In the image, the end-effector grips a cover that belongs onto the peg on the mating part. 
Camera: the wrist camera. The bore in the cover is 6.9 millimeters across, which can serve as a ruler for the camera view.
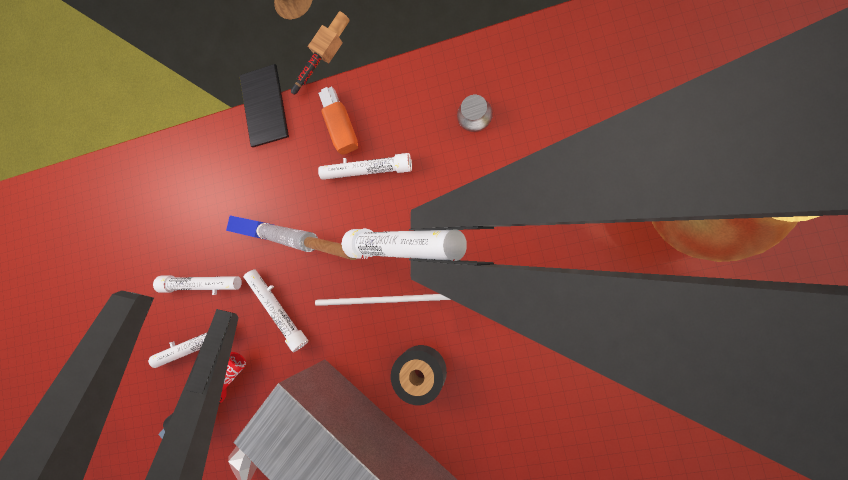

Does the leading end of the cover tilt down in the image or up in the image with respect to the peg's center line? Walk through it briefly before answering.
Leading end at (354, 243)
50 mm back along its center line: (419, 244)
If it were straight, that would be at (418, 256)
The difference has a component of 12.1 px up in the image
At about 2.8 px/mm, that's 12.1 / 2.8 = 4.3 mm
Its back end leans asin(4.3 / 50) = 5° that way, so its leading end points down in the image
So: Down
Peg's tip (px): (353, 253)
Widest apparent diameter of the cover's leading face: 29 px
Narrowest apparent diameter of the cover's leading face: 26 px
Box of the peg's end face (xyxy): [347, 246, 359, 260]
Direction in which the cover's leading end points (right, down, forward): [-0.61, 0.00, 0.79]
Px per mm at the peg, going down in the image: 2.2
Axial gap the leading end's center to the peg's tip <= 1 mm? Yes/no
Yes
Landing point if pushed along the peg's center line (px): (354, 243)
